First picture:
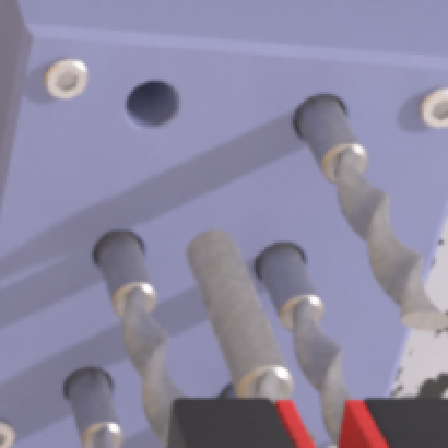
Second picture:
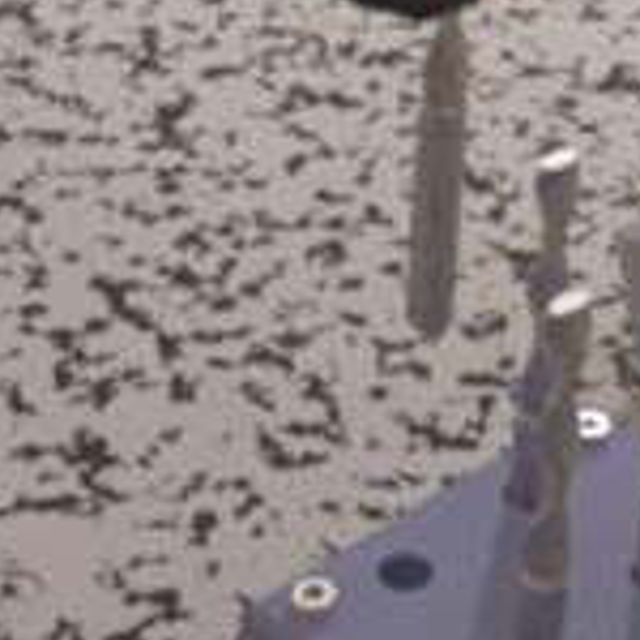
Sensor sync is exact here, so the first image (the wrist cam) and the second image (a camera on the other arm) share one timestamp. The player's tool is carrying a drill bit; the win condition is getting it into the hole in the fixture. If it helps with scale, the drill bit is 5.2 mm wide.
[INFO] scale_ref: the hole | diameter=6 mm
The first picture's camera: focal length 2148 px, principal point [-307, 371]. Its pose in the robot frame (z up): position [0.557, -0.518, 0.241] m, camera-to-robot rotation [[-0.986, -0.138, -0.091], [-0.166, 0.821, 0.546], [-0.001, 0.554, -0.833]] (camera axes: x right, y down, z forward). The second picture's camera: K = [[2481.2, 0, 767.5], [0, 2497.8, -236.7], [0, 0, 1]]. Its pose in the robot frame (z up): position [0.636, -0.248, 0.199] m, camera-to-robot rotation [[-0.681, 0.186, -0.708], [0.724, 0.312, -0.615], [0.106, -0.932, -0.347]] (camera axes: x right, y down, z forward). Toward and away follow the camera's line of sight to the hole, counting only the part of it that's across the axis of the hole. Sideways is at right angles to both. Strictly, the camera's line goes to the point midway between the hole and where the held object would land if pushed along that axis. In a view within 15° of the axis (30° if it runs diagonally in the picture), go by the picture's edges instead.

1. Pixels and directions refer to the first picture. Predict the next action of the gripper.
Shift the drill bit 1 mm closer to the camera. Then slide it straight in.
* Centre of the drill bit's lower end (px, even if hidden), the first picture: [210, 249]
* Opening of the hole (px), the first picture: [151, 105]
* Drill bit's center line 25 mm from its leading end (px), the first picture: [263, 384]
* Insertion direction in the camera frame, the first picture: [0.00, -0.55, 0.83]
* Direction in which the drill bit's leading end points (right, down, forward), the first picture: [0.00, -0.55, 0.83]
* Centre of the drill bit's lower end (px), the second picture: [428, 321]
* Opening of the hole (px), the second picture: [405, 571]
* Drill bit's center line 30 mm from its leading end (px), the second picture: [446, 65]
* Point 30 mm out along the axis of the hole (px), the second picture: [421, 336]
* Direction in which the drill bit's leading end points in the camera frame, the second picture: [-0.11, 0.93, 0.35]
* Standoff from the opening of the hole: 32 mm
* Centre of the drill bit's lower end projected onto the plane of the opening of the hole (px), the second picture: [411, 571]
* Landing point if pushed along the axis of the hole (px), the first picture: [155, 109]
